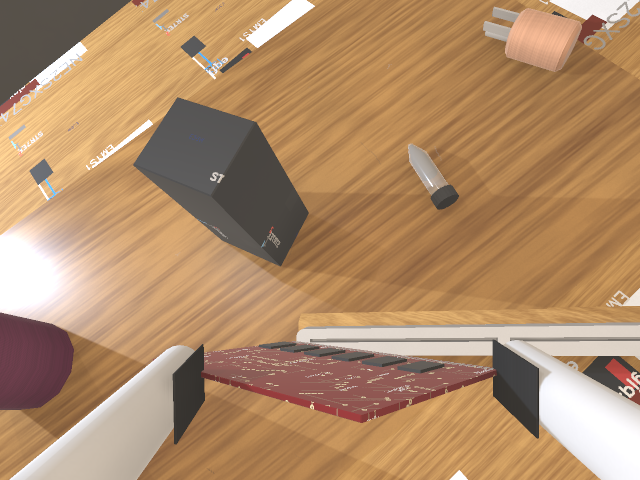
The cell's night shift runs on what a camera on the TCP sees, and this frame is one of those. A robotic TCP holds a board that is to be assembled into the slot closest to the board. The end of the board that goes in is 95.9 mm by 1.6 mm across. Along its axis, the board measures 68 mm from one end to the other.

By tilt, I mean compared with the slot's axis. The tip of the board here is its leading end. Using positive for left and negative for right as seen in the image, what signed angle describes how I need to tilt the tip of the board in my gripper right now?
33°
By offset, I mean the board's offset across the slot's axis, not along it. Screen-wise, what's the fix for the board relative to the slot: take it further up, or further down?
Take it further down on the screen.
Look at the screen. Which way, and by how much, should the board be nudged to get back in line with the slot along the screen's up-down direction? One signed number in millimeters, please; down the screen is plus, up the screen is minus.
+3 mm
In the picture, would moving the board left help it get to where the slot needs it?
No
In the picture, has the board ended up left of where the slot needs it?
Yes
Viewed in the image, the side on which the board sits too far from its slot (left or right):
Left
